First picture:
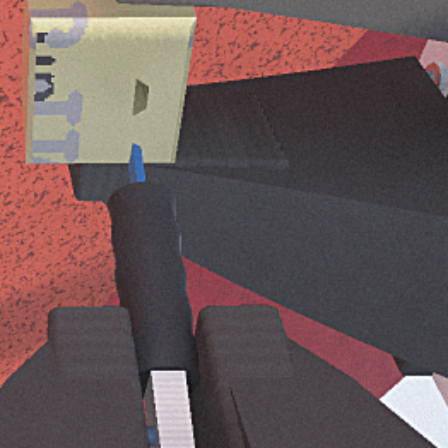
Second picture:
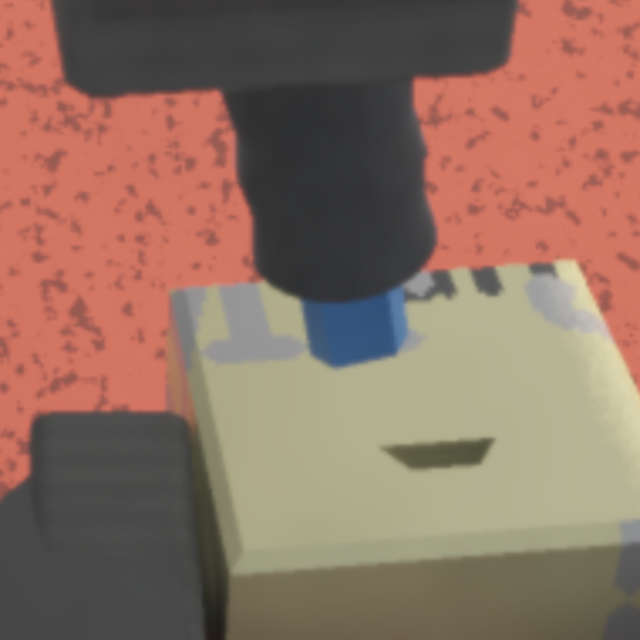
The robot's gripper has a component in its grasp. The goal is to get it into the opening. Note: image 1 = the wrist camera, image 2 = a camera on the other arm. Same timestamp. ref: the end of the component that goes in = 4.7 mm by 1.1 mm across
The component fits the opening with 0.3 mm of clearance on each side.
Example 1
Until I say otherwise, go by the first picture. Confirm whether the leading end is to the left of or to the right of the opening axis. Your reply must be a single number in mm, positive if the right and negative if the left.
-2.1
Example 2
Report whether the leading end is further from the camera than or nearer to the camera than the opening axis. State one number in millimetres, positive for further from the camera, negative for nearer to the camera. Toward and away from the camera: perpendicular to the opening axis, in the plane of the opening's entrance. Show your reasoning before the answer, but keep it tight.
The first picture: leading end at (134, 154), opening at (140, 97)
The second picture: leading end at (362, 354), opening at (441, 454)
Let g be the gap along the axis, d the offset away from the first picture's camera, and s the offset to the right in the first picture
s ≈ -2.1 mm
In the first picture it looks 6.4 mm out along the axis: 0.62 g + 0.78 d + 0.01 s = 6.4
In the second picture it looks 3.8 mm out along the axis: 0.7 g - 0.4 d - 0.59 s = 3.8
Solving: g = 5.8 mm, d = 3.7 mm
Answer: +3.7
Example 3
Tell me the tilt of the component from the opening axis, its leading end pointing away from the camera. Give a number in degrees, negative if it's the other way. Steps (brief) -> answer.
Leading end at (134, 154)
30 mm back along its center line: (165, 393)
If it were straight, that would be at (174, 361)
The difference has a component of 35.6 px further from the camera
At about 6.38 px/mm, that's 35.6 / 6.38 = 5.6 mm
Its back end leans asin(5.6 / 30) = 11° that way, so its leading end points nearer to the camera
Answer: -11
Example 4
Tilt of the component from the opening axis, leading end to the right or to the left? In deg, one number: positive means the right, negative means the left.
+3
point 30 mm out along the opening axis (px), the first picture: (181, 286)
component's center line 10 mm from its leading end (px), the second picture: (335, 191)
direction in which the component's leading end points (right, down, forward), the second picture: [0.20, 0.83, 0.53]
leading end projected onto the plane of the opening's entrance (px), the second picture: (353, 443)
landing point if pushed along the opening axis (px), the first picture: (128, 123)
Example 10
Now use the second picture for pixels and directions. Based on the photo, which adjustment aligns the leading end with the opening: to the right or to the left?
right
